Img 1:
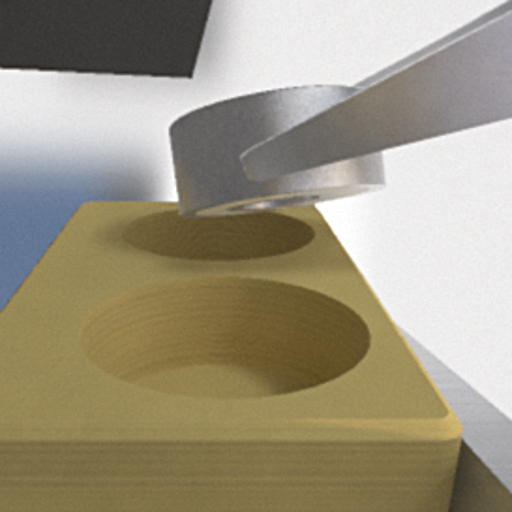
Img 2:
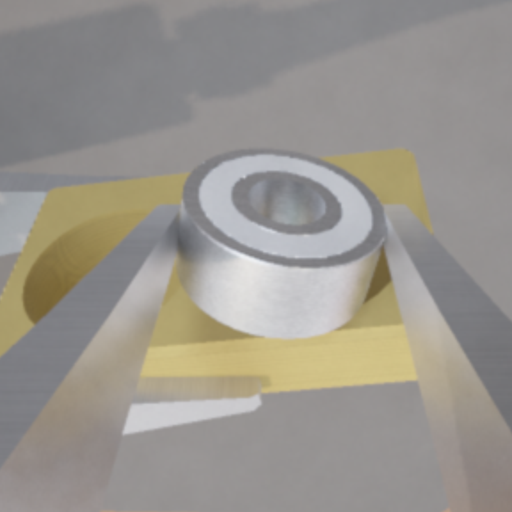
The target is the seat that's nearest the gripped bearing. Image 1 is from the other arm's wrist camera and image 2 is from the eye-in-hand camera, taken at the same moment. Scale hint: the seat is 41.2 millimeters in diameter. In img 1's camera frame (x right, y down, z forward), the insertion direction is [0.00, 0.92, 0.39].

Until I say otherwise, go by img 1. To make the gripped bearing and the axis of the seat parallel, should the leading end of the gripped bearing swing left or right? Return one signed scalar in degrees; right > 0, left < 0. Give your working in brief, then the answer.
Leading end at [281, 202]
10 mm back along its center line: [274, 151]
If it were straight, that would be at [283, 150]
The difference has a component of 7.8 px left
At about 5.18 px/mm, that's 7.8 / 5.18 = 1.5 mm
Its rear end leans asin(1.5 / 10) = 9° that way, so its leading end points right
=> -9
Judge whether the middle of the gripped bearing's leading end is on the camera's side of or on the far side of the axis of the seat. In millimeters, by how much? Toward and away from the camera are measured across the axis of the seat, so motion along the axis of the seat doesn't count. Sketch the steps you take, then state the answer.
Img 1: leading end at [281, 202], seat at [218, 230]
Img 2: leading end at [273, 266], seat at [315, 246]
Let g be the gap along the axis, d the offset away from img 1's camera, and s the offset to the right in img 1
s ≈ 12.8 mm
In img 1 it looks 5.5 mm out along the axis: 0.96 g + 0.27 d - 0.01 s = 5.5
In img 2 it looks -9.4 mm across the axis (right is positive): 0.99 d - 0.16 s = -9.4
Solving: g = 8.0 mm, d = -7.4 mm
=> Camera's side, 7.4 mm
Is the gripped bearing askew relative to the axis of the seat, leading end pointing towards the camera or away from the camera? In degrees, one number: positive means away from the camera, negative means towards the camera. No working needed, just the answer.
-18
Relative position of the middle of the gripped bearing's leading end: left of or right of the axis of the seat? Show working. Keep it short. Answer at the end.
Leading end at [281, 202], seat at [218, 230]
Gap along the axis ≈ 7.9 mm
Pushed straight in, it lands at [279, 241]
Its miss has a component of 61.5 px right
Scale that way ≈ 4.81 px/mm
Offset = 61.5 / 4.81 = 12.8 mm
=> Right
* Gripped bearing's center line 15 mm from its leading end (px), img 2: [285, 208]
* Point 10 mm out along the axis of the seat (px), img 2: [309, 215]
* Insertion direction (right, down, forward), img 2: [0.13, 0.73, 0.67]
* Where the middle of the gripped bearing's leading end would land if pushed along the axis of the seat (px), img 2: [279, 290]
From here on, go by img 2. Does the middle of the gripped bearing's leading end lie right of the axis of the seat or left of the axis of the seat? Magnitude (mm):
Left, 9.9 mm
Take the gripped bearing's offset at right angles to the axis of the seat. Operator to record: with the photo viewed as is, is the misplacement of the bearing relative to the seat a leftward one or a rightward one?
Leftward
